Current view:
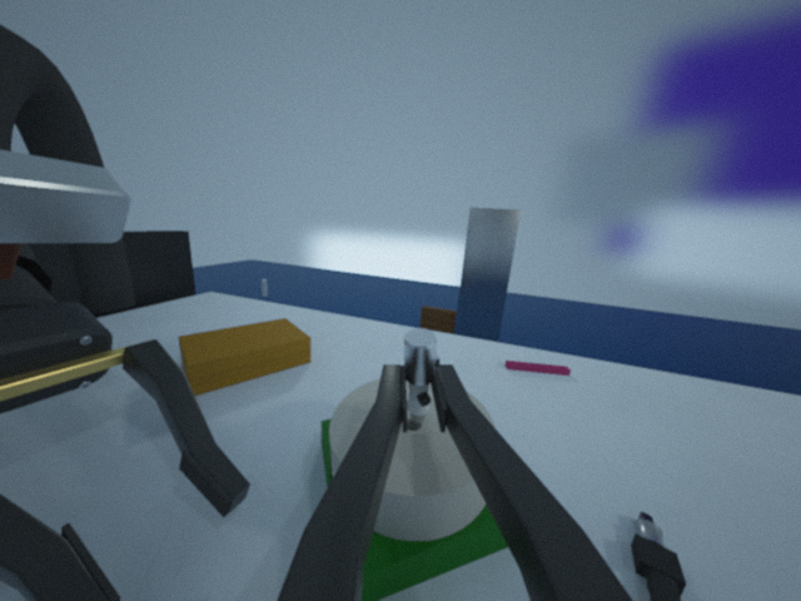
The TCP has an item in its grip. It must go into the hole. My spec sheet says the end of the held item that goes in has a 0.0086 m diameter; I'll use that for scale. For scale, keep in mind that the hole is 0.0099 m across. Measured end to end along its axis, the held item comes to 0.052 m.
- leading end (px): (417, 416)
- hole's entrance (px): (412, 424)
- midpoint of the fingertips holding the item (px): (417, 374)
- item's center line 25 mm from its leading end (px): (418, 381)
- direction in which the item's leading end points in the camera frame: [0.01, 0.89, 0.45]
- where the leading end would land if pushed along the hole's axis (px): (417, 423)
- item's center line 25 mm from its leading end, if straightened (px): (418, 375)
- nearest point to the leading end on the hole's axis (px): (412, 417)
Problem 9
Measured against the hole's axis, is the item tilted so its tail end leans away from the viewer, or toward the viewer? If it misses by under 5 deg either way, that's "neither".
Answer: toward
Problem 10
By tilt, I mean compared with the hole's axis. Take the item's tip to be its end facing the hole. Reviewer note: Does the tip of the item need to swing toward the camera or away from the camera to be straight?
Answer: The tip needs to swing 11° toward the camera.
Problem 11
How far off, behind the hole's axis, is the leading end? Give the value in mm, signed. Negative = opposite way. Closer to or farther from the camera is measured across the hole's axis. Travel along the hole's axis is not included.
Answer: 1
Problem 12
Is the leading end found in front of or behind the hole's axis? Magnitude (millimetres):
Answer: 1 mm behind
